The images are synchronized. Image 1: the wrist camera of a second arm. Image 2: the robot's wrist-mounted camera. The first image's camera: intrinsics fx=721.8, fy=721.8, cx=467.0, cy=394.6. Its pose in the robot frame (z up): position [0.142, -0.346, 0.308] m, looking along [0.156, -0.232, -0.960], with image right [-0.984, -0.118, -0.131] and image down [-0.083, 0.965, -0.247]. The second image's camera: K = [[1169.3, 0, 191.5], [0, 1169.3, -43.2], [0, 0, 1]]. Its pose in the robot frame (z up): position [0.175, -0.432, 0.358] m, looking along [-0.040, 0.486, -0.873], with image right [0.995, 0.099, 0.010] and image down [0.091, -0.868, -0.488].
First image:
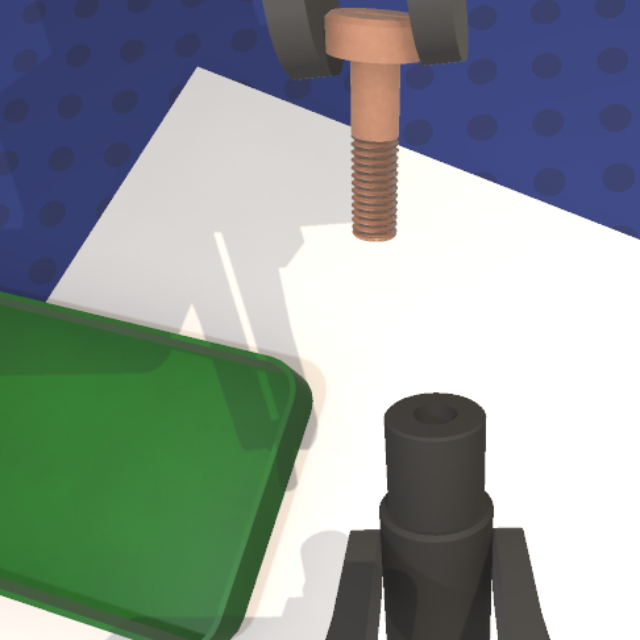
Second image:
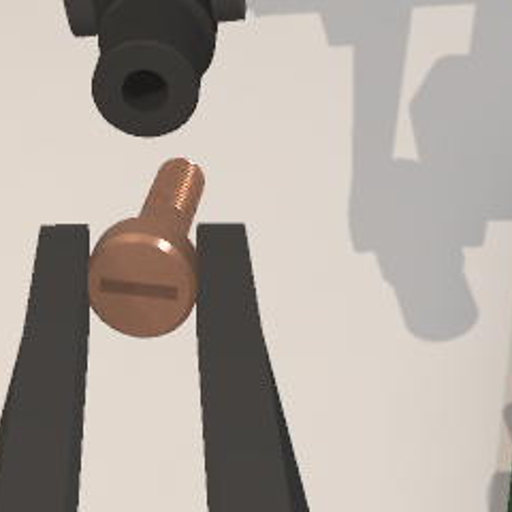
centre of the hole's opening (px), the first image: [435, 413]
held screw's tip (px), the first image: [374, 234]
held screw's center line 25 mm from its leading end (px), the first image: [375, 24]
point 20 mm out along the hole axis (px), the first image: [433, 286]
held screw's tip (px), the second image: [181, 179]
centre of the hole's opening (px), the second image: [144, 90]
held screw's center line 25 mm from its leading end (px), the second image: [140, 283]
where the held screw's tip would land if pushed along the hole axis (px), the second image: [196, 76]
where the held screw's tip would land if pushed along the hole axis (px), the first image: [383, 419]

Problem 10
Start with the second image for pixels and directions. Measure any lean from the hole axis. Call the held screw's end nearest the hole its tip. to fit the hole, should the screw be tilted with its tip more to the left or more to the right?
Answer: left

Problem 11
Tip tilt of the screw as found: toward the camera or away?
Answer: As found, the tip is tilted 6° away from the camera.

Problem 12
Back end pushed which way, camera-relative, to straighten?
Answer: Away from the camera.

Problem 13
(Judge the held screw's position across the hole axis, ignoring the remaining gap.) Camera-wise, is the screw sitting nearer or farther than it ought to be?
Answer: nearer

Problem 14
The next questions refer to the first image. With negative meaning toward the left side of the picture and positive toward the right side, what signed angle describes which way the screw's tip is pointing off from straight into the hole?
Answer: -3°

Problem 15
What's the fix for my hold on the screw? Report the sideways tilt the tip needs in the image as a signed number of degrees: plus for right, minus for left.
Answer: 3°

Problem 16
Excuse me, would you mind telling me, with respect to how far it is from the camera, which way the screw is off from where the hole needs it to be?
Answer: Too near the camera

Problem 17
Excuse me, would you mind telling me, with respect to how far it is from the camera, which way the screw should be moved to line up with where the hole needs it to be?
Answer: Farther from the camera

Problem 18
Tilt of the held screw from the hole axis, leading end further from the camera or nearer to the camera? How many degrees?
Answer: further, 8°

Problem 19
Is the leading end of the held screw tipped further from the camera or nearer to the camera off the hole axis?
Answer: further
